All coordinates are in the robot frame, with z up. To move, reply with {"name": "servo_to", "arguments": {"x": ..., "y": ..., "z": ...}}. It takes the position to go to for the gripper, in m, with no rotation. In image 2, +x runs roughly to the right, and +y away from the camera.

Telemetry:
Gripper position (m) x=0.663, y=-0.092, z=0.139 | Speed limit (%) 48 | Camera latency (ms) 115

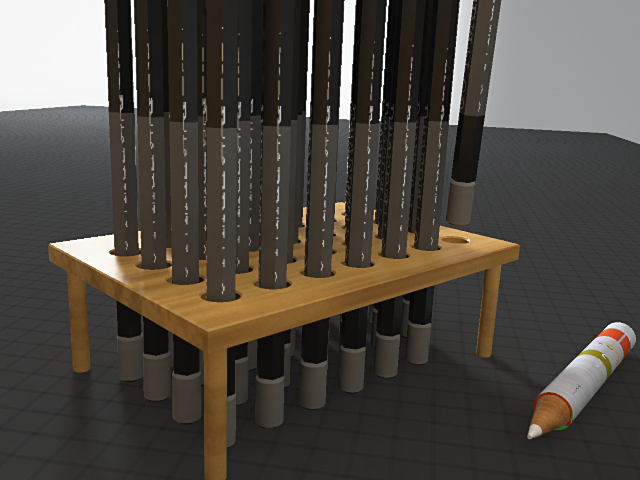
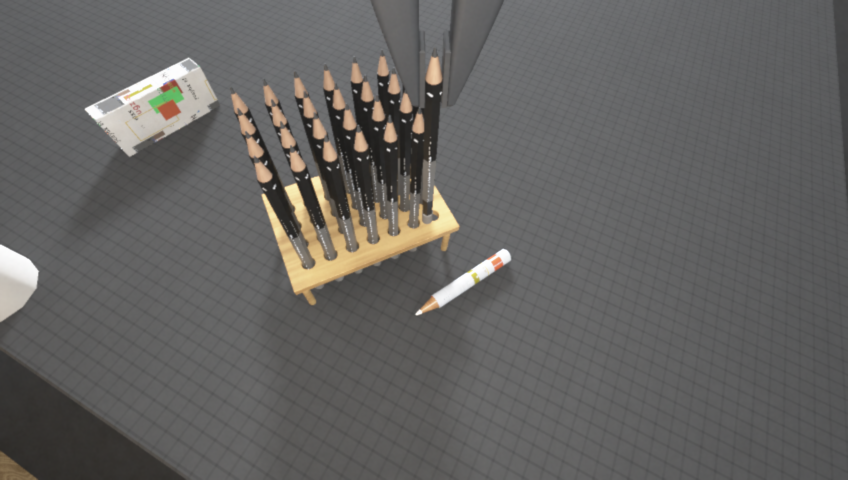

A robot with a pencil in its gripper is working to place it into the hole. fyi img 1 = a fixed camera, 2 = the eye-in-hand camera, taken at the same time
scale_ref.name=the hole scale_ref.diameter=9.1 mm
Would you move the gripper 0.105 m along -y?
{"name": "servo_to", "arguments": {"x": 0.663, "y": -0.197, "z": 0.139}}
